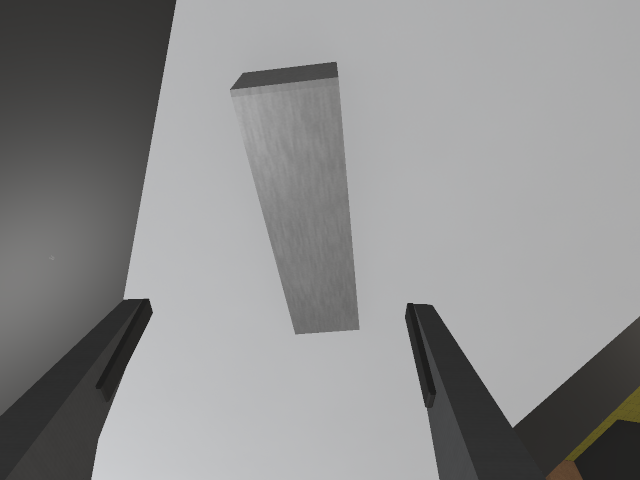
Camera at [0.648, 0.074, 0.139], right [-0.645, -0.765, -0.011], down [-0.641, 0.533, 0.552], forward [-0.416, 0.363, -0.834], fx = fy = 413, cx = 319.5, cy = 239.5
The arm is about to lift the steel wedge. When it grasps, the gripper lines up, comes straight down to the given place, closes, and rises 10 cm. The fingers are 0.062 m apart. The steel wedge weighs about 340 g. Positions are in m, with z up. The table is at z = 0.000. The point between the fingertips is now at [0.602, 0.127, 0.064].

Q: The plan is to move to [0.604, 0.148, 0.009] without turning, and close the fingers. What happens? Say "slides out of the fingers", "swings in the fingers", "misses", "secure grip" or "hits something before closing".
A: hits something before closing

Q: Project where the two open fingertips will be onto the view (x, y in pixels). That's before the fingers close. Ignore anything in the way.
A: [165, 228] and [331, 231]

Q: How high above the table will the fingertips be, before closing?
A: 0.009 m

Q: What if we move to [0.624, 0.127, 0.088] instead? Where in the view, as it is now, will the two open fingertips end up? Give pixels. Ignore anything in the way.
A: [0, 327] and [357, 333]

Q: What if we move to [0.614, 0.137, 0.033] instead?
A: [134, 229] and [339, 232]
